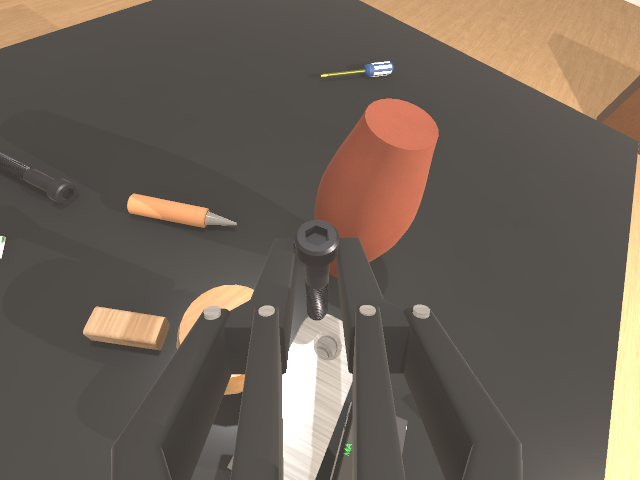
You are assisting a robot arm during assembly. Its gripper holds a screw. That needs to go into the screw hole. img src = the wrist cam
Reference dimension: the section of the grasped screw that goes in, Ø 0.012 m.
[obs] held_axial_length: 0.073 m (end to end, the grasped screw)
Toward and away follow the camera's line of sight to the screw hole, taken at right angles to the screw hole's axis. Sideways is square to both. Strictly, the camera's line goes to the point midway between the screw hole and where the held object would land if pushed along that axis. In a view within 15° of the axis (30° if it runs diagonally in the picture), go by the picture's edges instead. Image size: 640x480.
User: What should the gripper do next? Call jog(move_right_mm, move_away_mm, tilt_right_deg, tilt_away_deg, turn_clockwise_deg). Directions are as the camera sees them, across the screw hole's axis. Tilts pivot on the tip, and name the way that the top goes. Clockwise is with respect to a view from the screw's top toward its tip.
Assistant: jog(14.9, -12.9, 11, 1, 0)
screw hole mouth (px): [327, 345]
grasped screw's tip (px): [317, 311]
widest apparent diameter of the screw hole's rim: 23 px
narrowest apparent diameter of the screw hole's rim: 21 px
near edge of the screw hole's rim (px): [322, 355]
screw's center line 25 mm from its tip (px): [317, 291]
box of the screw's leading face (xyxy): [307, 302, 327, 320]
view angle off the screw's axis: 25°
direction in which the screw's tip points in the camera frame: [0.00, 0.60, 0.80]
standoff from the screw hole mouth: 3 mm
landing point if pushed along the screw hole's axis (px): [316, 313]
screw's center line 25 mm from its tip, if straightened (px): [325, 294]
